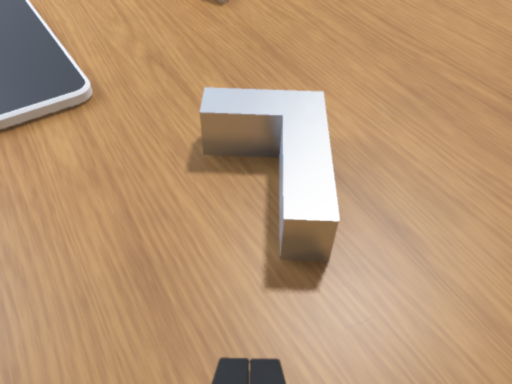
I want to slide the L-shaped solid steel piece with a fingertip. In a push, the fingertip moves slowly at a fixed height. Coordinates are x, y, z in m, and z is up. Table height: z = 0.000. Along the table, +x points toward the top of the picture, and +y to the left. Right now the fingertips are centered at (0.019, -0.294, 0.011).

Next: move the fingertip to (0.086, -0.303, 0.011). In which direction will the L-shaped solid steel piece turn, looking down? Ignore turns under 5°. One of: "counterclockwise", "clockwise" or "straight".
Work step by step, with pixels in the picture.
The push goes from (249, 381) to (272, 212).
In the picture, it goes mostly up.
The center of mass is at (282, 152).
The push's line passes through the center of mass.
Pushing up, through the center of mass, slides it with almost no turn.
Answer: straight
